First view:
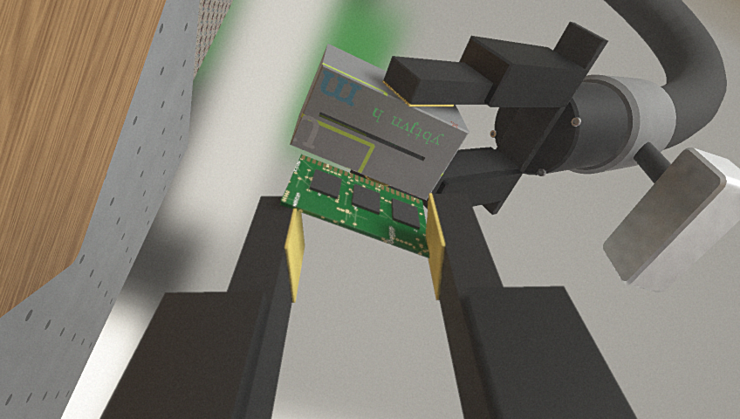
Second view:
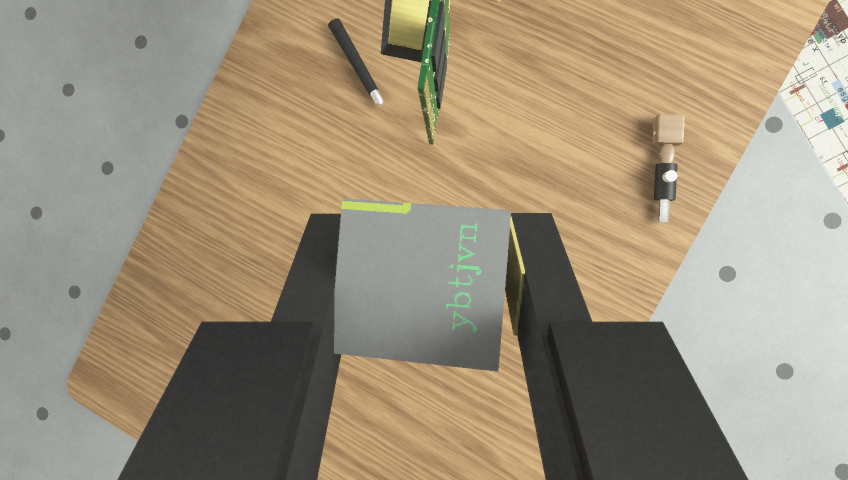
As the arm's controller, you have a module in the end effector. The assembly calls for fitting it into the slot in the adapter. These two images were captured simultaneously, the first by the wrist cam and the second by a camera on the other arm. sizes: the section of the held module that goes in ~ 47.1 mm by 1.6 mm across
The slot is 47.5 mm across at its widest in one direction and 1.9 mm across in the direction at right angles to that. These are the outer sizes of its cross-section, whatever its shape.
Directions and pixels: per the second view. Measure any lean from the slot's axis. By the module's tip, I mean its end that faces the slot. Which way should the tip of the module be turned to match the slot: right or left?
Right

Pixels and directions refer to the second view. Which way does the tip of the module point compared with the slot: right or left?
Left

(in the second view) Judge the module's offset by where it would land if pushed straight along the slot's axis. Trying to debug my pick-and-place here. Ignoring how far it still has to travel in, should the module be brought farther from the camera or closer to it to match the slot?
Closer

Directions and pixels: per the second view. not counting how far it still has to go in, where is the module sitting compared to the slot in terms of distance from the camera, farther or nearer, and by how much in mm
farther, 3.1 mm

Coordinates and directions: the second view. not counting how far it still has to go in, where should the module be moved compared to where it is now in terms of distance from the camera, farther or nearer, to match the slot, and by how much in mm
nearer, 3.1 mm

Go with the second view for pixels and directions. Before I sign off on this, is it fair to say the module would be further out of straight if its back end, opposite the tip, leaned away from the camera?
Yes

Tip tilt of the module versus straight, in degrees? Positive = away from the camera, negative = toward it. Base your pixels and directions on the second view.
-4°

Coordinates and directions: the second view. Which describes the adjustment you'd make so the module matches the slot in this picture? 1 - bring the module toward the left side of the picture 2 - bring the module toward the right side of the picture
2

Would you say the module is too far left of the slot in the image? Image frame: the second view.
Yes
